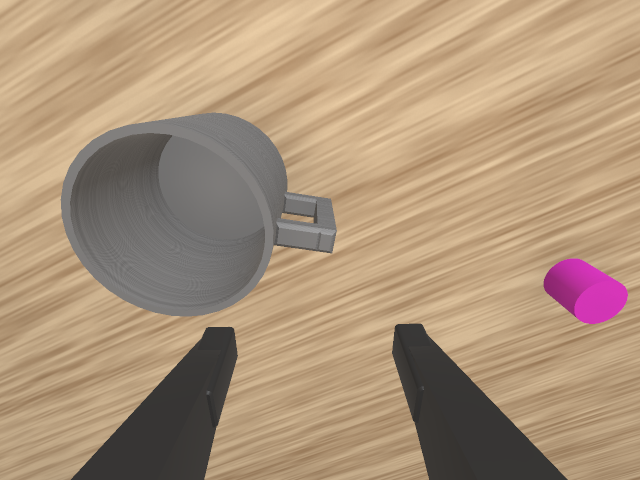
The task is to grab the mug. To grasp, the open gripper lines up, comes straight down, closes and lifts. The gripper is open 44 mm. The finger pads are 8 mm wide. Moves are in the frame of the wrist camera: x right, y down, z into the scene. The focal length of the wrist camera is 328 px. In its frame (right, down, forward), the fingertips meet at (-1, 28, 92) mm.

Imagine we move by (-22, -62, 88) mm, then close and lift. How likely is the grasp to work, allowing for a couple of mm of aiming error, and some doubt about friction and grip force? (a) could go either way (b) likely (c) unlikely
b

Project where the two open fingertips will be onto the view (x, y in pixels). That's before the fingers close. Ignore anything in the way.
(238, 179) and (318, 178)

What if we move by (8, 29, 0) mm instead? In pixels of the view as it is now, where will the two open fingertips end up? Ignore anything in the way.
(264, 446) and (420, 442)

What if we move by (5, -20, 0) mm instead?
(256, 271) and (412, 269)
